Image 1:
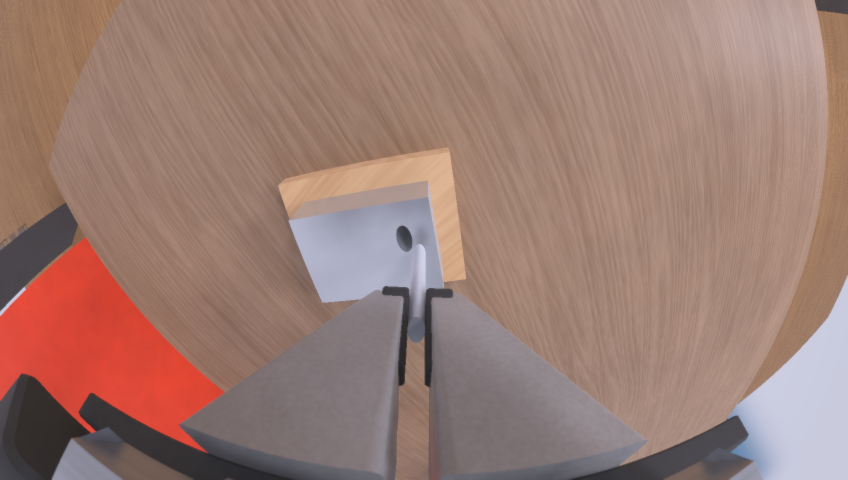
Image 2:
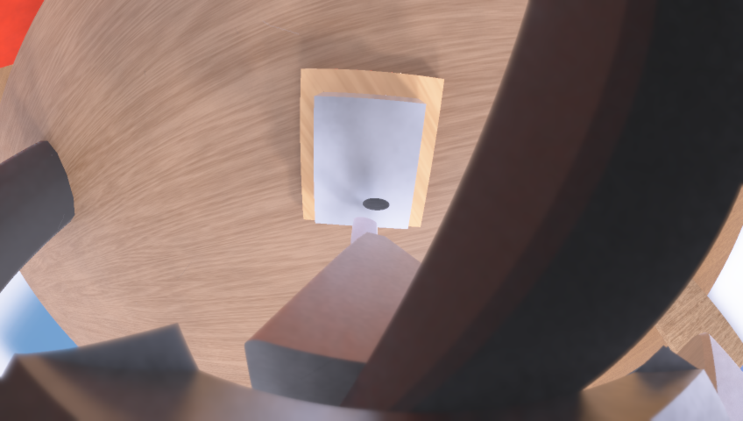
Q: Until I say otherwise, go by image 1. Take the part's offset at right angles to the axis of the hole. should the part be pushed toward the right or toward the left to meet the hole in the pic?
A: toward the left

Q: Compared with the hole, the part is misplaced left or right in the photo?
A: Right

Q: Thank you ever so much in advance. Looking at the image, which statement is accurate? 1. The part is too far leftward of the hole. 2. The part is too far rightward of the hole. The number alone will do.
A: 2

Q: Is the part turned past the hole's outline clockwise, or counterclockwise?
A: clockwise

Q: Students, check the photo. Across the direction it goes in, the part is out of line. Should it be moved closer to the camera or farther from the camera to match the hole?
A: Closer

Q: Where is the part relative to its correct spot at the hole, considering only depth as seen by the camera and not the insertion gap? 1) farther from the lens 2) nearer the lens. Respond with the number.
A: 1
